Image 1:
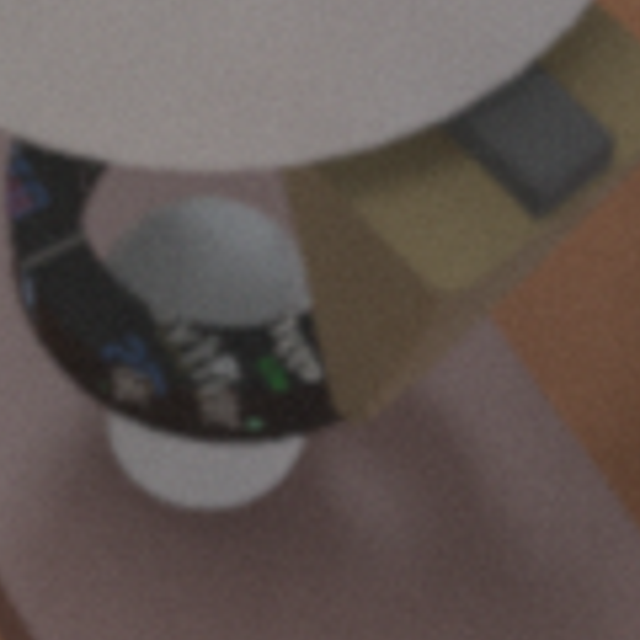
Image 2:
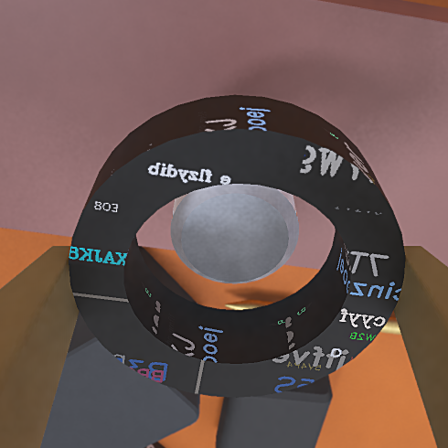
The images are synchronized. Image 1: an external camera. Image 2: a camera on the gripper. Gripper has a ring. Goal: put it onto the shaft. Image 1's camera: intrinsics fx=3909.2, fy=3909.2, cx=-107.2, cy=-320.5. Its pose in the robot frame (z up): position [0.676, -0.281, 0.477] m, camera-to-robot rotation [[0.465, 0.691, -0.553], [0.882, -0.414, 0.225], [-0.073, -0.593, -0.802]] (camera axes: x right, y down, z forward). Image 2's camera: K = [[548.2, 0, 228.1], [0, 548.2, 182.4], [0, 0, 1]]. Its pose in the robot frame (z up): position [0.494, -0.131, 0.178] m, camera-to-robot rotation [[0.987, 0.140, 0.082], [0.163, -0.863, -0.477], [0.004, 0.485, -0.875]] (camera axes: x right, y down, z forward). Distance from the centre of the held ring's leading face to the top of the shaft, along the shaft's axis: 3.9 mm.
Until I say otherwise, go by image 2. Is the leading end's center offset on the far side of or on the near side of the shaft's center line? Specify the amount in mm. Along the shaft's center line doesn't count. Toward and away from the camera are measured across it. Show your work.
Image 2: leading end at (235, 233), shaft at (234, 239)
Image 1: leading end at (231, 242), shaft at (203, 281)
Let g be the gap along the axis, d the offset away from image 2's camera, and s the offset to the right in image 2
s ≈ 0.1 mm
In image 2 it looks -1.0 mm out along the axis: 0.57 g + 0.82 d = -1.0
In image 1 it looks 4.0 mm out along the axis: 0.46 g - 0.57 d - 0.67 s = 4.0
Solving: g = 3.9 mm, d = -4.0 mm
Answer: 4.0 mm to the near side
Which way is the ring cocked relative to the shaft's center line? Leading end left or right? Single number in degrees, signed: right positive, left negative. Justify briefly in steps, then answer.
Leading end at (235, 233)
10 mm back along its center line: (236, 272)
If it were straight, that would be at (236, 272)
The difference has a component of 0.3 px right
At about 6.88 px/mm, that's 0.3 / 6.88 = 0.0 mm
Its tail end leans asin(0.0 / 10) = 0° that way
Answer: 0
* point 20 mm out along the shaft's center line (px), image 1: (201, 189)
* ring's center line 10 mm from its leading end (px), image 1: (231, 197)
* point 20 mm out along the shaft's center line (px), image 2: (237, 322)
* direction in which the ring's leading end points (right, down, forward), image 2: [-0.01, -0.48, 0.88]
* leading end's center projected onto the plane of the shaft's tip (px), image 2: (235, 220)
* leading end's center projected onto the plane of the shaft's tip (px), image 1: (231, 260)
